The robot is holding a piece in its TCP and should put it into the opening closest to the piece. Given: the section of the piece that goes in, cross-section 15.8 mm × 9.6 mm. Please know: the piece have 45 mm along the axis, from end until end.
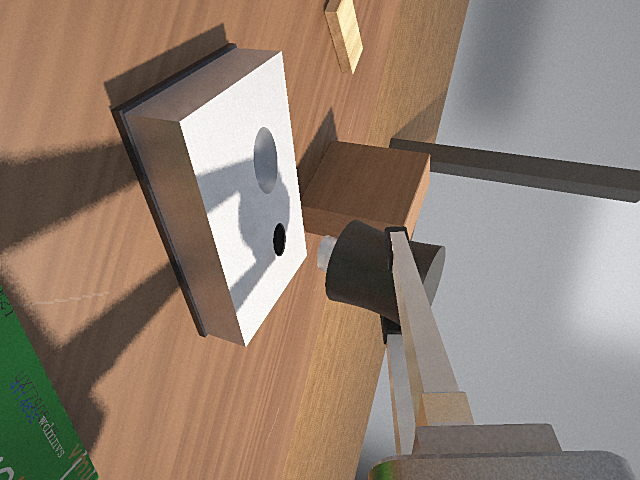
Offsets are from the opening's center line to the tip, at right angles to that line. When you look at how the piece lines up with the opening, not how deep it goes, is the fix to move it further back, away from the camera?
Yes
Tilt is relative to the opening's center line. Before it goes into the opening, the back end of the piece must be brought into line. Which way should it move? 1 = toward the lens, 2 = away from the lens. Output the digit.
2
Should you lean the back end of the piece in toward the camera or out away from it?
away
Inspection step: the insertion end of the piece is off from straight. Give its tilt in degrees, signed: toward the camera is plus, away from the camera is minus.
-4°
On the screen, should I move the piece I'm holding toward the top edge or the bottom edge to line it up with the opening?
top
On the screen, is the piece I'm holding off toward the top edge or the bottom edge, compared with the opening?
bottom
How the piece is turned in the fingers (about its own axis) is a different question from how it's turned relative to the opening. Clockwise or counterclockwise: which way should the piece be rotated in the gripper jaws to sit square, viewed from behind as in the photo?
Counterclockwise
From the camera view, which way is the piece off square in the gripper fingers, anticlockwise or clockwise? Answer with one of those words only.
clockwise
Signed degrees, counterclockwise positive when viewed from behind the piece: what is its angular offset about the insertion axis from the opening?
-16
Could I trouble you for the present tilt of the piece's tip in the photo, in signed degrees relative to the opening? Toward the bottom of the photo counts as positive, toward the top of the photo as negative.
-6°
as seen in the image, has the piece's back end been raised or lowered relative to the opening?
it's been lowered.
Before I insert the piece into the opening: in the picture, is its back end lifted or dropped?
Dropped
